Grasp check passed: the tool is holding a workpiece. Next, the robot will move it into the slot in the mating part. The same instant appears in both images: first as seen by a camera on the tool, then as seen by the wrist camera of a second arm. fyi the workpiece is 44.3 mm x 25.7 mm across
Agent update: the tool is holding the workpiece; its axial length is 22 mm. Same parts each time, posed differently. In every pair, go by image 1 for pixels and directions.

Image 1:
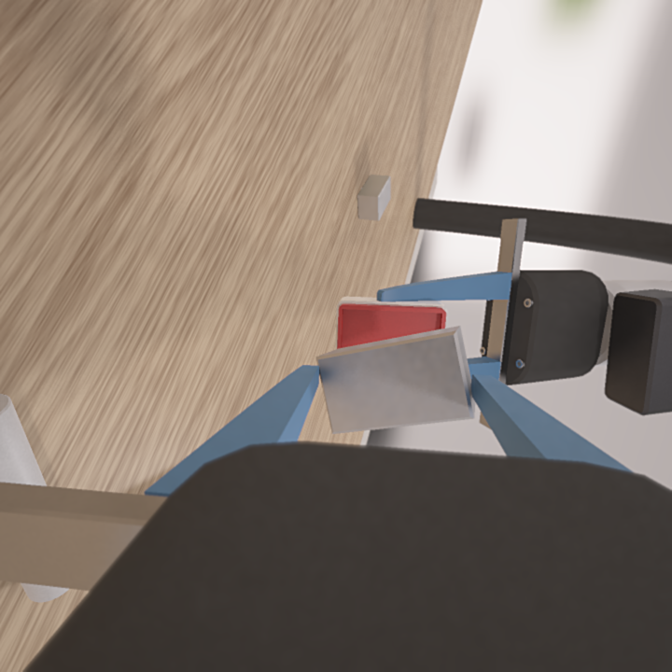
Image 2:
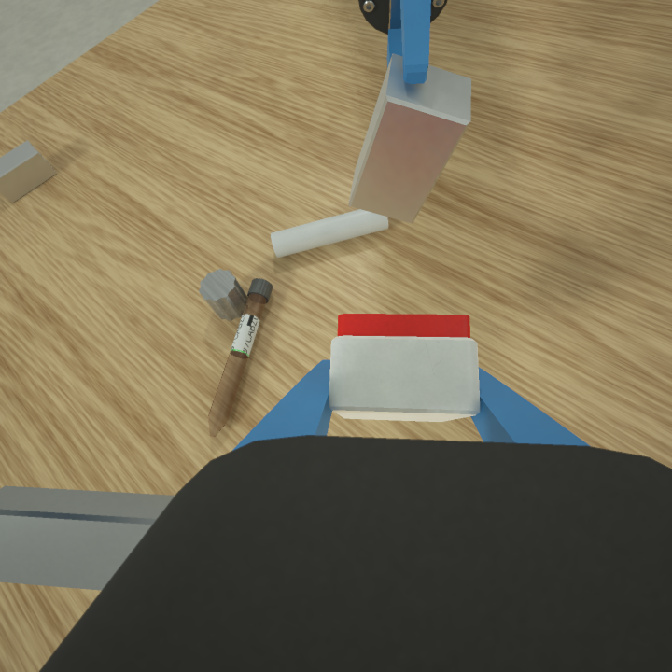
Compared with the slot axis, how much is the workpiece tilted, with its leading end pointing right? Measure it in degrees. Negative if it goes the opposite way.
14
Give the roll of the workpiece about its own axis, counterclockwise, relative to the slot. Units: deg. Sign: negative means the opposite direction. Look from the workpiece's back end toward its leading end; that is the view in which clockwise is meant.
16
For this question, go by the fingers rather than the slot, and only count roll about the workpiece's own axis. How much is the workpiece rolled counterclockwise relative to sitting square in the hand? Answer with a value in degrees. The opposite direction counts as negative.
15
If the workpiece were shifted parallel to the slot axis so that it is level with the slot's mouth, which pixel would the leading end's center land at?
[395, 338]
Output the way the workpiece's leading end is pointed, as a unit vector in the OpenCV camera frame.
[0.35, -0.10, 0.93]

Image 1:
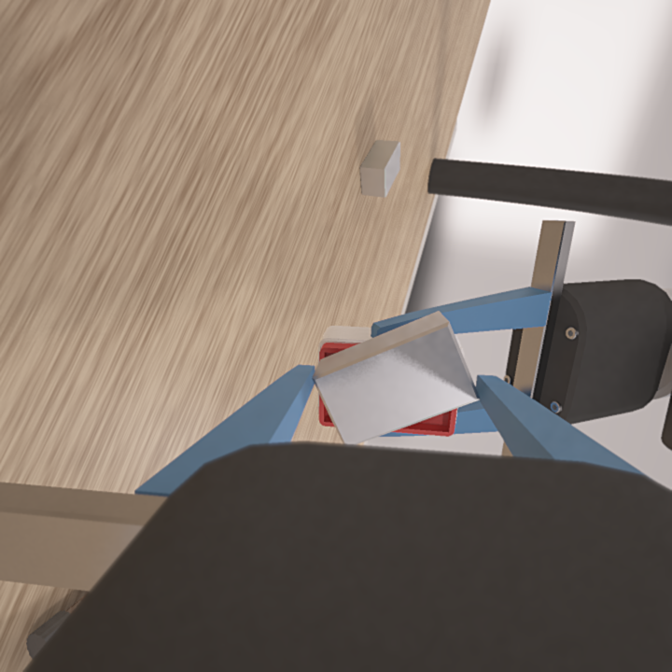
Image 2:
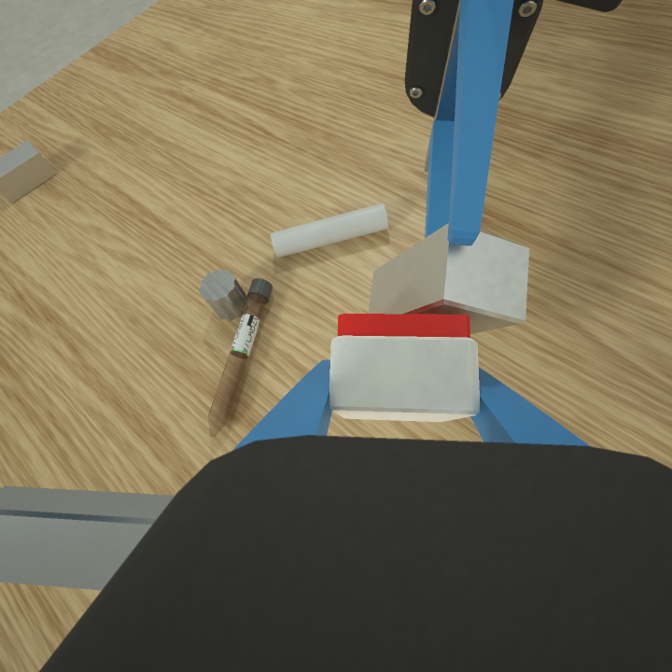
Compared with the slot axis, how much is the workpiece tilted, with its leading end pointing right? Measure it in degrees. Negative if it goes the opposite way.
-2
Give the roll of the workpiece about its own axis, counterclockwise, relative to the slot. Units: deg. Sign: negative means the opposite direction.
26
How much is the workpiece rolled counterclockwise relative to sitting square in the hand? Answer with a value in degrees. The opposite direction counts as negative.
26
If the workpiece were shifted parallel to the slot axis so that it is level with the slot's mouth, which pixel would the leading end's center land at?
[391, 364]
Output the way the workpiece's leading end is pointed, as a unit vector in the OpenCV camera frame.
[0.11, -0.22, 0.97]

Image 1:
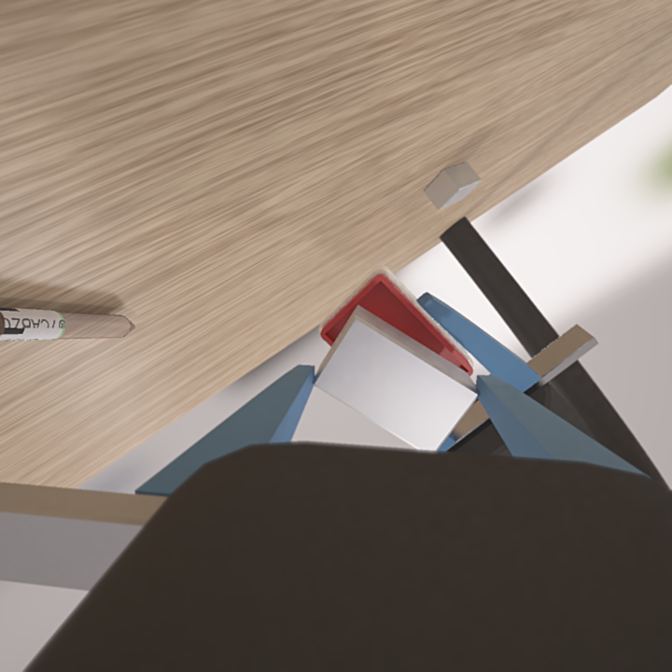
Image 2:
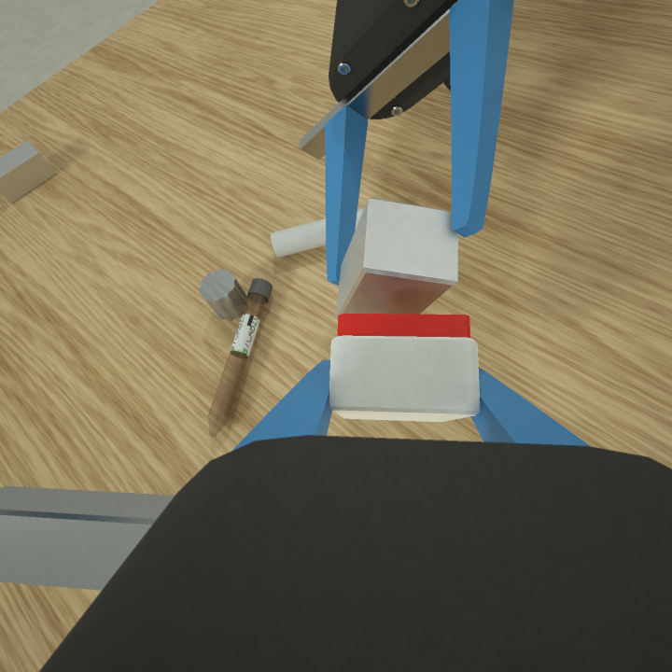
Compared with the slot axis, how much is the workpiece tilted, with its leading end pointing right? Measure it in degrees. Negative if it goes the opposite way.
-1
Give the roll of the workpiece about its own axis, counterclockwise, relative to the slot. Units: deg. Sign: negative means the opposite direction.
14
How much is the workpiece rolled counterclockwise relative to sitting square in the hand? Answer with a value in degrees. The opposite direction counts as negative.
-30
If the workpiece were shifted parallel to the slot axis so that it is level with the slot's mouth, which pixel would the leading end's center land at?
[390, 358]
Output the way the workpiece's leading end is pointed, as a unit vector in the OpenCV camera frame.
[0.11, -0.22, 0.97]

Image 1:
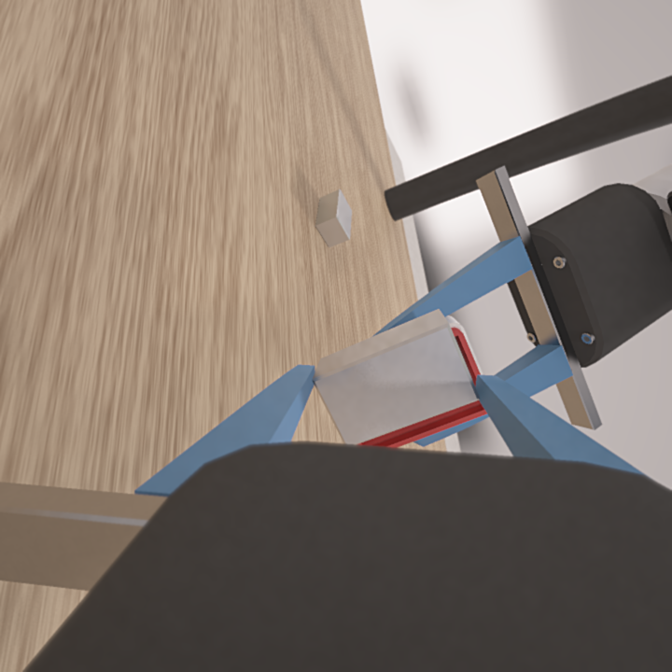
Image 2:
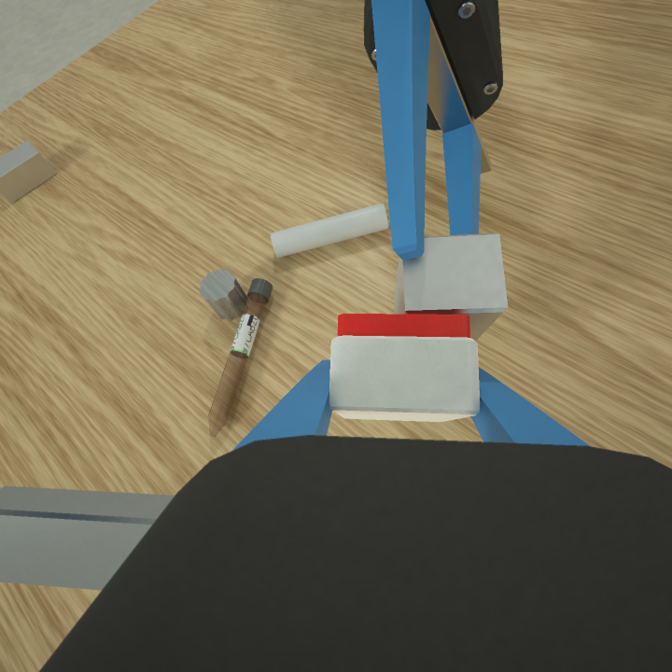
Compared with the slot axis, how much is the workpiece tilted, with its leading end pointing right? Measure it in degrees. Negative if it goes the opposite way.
1
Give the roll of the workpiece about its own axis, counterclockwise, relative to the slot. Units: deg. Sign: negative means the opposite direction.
0
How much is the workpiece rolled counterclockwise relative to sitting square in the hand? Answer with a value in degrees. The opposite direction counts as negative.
27
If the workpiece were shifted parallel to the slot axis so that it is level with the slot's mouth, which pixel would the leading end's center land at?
[392, 364]
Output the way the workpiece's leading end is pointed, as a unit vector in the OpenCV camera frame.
[0.12, -0.27, 0.96]
